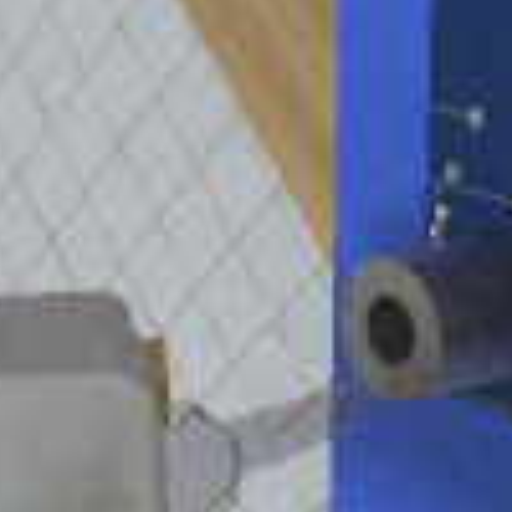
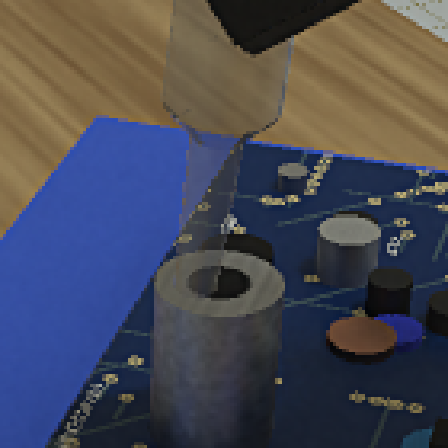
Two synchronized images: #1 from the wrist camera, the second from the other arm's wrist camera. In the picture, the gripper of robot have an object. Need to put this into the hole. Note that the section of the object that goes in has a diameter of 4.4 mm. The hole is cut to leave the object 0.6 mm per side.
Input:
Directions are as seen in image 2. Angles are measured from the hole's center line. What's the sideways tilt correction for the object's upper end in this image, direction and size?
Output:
Left, 5°
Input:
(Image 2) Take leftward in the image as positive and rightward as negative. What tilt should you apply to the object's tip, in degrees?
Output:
-5°
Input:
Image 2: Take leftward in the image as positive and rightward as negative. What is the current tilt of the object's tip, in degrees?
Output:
5°
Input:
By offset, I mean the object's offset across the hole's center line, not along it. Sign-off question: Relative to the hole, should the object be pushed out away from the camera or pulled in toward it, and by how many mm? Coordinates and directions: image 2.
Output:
Out away from the camera, 5 mm
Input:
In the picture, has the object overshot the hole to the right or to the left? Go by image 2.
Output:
It has overshot to the left.
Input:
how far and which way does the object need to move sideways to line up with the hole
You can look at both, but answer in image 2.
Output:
2 mm right
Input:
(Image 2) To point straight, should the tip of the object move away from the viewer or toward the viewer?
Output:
toward
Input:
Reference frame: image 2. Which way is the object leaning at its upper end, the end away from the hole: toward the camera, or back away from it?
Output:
Toward the camera
